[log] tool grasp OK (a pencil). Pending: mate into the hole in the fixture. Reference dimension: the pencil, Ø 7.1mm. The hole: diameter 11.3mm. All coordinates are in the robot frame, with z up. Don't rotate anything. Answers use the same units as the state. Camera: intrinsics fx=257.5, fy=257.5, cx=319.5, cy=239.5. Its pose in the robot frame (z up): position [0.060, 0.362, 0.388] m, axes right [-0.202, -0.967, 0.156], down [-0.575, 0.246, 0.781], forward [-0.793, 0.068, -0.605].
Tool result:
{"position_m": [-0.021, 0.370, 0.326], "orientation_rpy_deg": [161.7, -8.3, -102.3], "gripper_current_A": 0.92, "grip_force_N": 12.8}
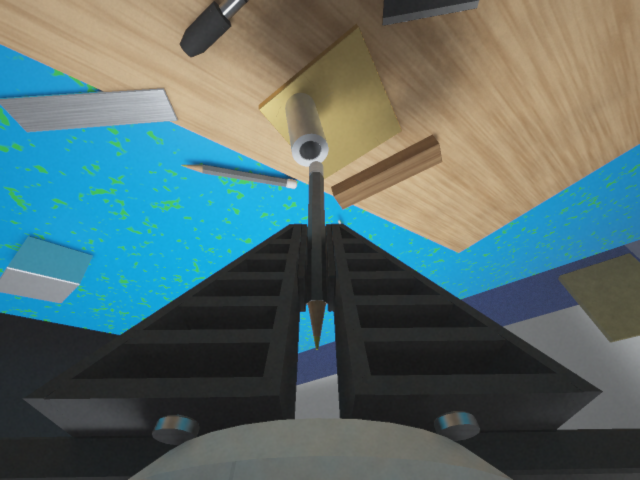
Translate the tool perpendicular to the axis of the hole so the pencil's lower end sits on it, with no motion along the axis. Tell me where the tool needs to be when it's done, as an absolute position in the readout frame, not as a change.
[-0.022, 0.371, 0.326]
